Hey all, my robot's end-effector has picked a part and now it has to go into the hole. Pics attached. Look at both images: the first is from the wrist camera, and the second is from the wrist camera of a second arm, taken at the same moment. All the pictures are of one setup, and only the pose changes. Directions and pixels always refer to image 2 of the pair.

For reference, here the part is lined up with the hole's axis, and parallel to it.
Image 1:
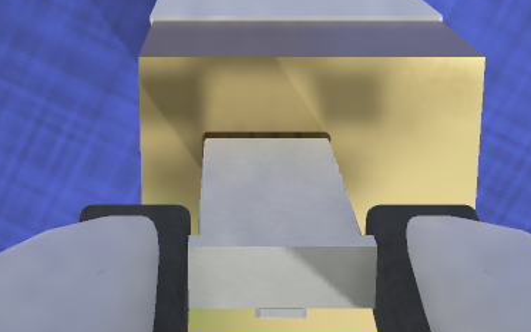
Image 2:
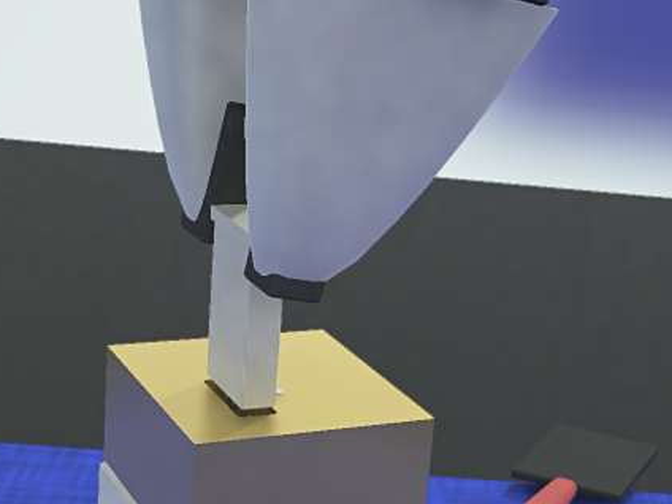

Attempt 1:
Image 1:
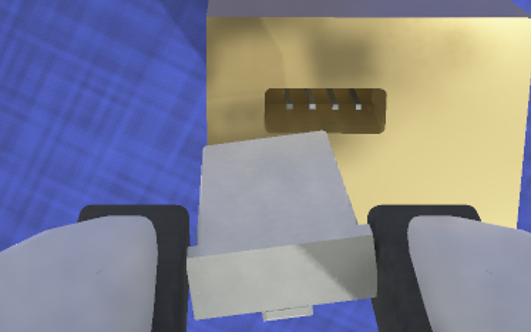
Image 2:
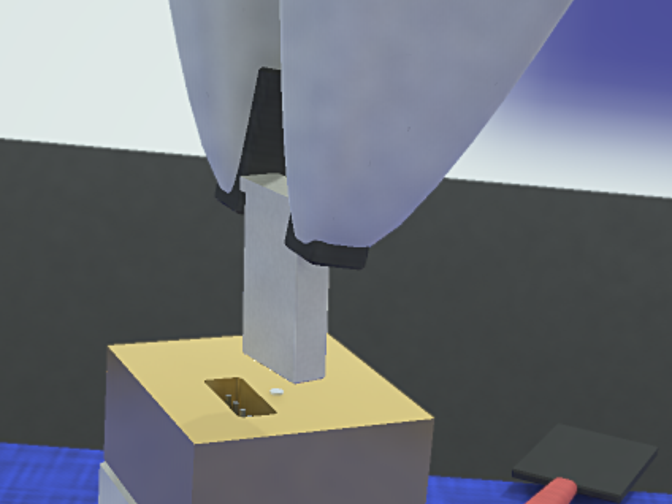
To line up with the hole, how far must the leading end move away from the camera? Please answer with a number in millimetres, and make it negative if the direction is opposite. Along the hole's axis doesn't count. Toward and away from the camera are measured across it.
5.9
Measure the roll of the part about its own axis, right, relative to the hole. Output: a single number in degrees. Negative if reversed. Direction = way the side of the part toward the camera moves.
8
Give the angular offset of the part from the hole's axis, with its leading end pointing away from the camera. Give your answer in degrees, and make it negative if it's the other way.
0
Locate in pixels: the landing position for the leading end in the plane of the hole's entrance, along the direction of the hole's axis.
(279, 413)
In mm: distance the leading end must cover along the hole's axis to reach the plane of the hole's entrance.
7.4 mm
